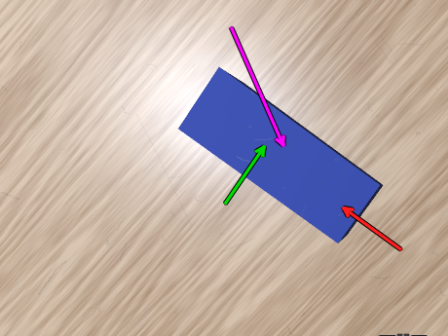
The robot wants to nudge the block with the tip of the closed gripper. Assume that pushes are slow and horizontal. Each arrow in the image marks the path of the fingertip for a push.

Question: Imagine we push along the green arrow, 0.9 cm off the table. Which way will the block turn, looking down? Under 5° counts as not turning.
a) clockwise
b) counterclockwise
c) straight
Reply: a
